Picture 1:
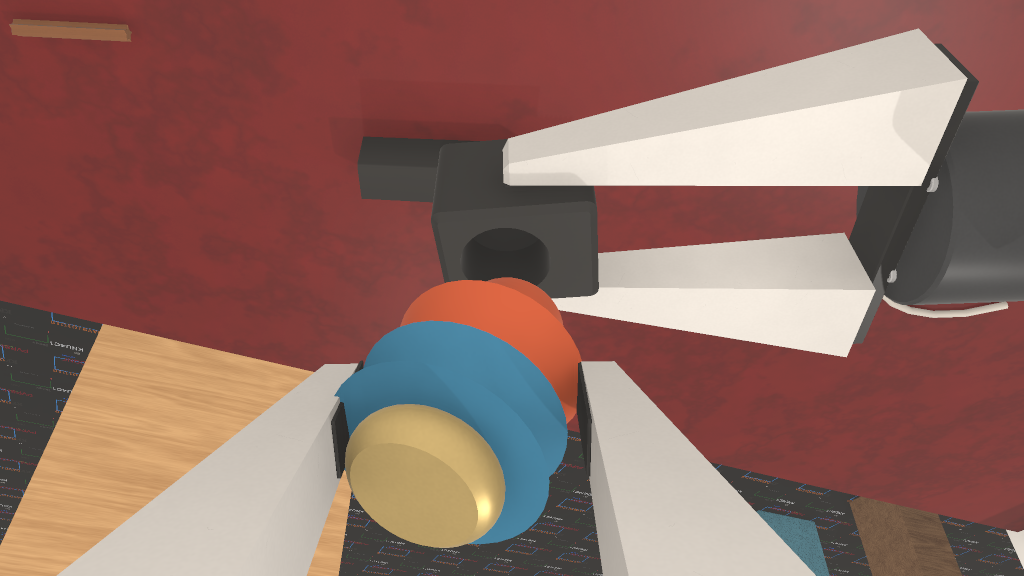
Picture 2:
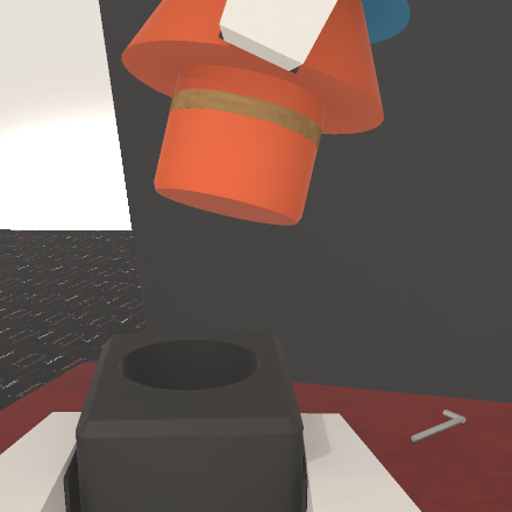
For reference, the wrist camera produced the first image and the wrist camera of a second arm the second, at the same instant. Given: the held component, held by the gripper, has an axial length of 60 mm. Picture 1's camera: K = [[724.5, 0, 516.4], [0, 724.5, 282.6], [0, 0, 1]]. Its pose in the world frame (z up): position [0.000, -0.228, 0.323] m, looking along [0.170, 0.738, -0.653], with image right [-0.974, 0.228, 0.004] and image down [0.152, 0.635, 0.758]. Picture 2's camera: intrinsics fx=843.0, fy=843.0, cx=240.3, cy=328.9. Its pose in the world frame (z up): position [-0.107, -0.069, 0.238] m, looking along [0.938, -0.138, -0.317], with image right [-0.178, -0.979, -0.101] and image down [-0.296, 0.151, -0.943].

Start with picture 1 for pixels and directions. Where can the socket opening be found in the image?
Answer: (505, 262)

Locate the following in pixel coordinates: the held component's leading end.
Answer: (515, 320)

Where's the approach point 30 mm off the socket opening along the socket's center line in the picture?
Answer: (504, 341)

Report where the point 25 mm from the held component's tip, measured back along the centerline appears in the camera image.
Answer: (480, 380)

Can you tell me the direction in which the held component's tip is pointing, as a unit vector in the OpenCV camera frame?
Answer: [0.31, -0.49, 0.82]

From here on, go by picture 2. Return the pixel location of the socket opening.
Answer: (189, 362)

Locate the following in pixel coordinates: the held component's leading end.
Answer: (226, 207)

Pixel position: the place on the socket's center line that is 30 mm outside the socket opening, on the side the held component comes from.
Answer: (186, 199)

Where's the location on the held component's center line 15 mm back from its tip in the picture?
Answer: (246, 120)

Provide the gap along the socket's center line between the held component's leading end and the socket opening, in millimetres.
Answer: 29.2

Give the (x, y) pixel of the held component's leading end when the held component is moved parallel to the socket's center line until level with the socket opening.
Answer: (227, 368)

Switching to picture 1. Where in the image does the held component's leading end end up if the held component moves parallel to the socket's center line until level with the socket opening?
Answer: (515, 243)

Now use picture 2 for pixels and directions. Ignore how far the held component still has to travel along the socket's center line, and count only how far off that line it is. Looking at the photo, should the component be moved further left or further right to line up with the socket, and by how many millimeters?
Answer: Further left, 6.8 mm

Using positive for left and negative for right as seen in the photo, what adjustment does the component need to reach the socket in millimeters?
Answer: +6.8 mm

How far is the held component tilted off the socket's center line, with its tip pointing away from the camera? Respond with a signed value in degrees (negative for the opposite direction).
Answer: -17

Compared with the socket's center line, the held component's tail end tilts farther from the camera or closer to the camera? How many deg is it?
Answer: 17° farther

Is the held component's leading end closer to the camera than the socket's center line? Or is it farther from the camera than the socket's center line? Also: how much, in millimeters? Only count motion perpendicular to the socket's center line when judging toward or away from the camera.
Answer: 3.4 mm closer

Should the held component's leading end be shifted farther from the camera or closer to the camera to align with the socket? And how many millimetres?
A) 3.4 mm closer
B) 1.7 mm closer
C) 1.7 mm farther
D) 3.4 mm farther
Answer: D

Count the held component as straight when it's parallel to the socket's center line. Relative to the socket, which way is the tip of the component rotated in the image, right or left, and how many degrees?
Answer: Left, 14 degrees

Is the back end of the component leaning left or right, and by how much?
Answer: Right, 14°

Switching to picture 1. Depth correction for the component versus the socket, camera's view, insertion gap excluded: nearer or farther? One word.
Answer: farther

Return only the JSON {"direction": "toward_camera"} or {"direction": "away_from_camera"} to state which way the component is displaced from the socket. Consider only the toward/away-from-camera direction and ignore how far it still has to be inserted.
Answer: {"direction": "toward_camera"}
